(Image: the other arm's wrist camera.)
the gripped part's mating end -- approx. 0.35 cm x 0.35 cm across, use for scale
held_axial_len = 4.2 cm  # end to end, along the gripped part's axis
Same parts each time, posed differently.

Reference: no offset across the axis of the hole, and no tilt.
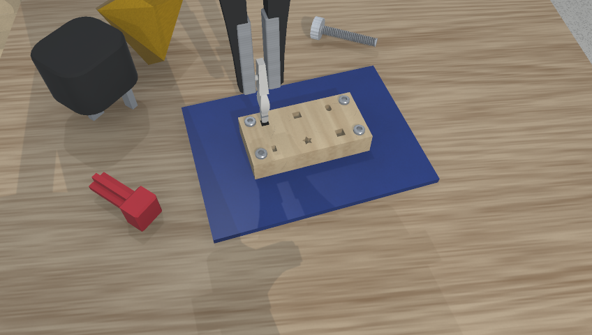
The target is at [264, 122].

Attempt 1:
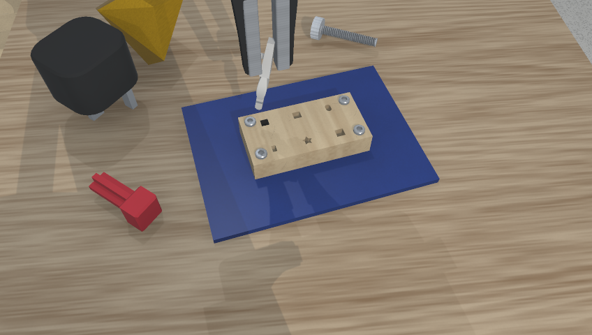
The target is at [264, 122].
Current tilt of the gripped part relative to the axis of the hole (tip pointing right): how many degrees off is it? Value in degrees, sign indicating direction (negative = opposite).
-11

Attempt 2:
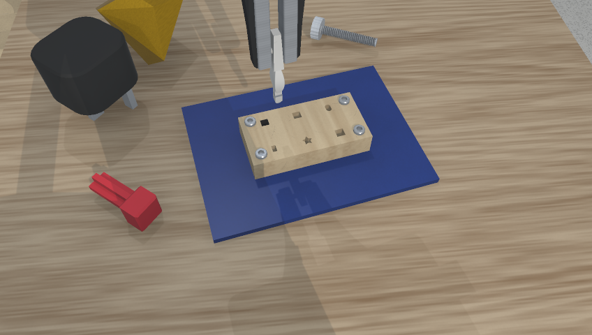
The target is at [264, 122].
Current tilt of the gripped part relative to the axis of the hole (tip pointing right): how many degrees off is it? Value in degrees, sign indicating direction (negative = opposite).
0

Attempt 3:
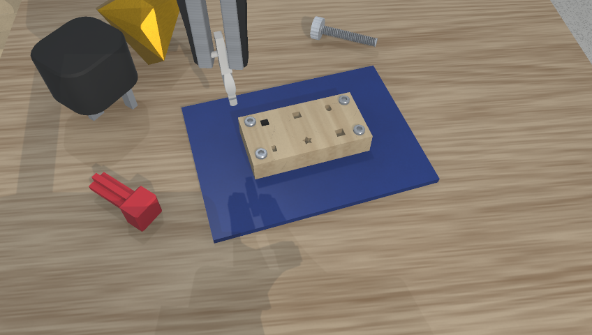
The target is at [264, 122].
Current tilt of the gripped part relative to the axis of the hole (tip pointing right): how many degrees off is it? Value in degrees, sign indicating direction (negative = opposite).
3

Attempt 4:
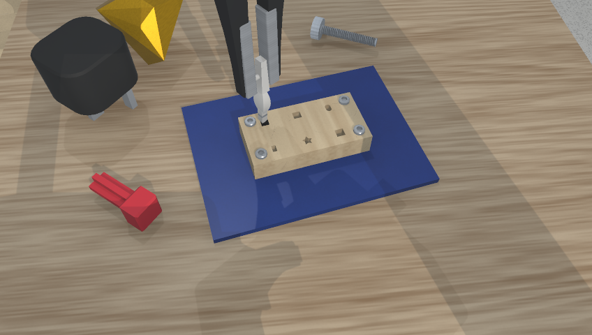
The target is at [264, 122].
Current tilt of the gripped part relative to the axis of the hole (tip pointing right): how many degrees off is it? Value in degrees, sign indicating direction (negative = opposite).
-1

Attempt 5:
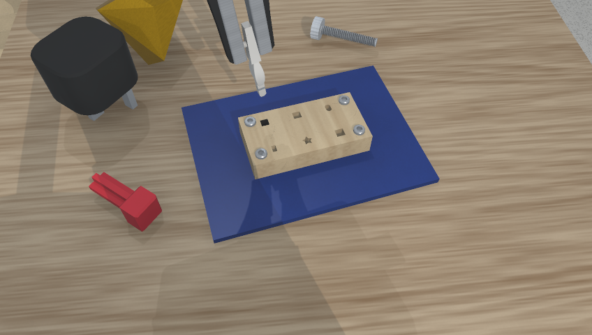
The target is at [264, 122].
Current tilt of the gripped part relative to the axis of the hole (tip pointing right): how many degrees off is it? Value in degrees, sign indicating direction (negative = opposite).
7

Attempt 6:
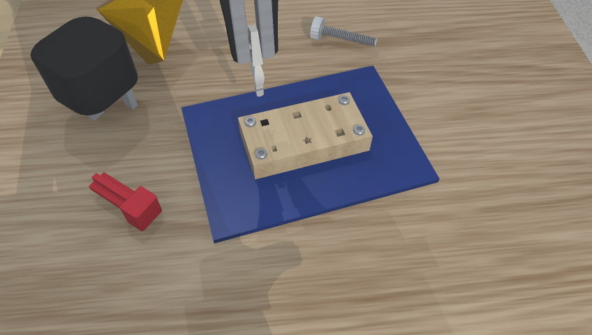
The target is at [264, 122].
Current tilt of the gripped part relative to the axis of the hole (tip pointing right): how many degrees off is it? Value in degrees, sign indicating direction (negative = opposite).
1

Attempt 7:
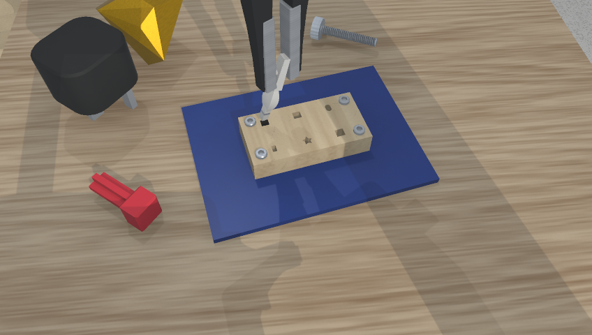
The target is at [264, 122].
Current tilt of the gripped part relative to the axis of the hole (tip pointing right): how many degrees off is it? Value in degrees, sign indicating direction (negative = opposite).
-17
